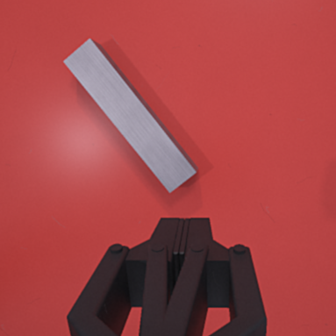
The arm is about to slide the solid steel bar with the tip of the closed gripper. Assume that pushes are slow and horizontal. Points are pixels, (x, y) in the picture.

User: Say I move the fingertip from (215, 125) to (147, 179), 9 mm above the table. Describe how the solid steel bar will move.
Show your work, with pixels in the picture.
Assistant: In the picture, it goes mostly left.
The center of mass is at (134, 117).
The push's line passes below the center of mass.
Pushing left, below the center of mass, turns it clockwise.
Answer: It slides, and turns clockwise by about 45° (seen from above).
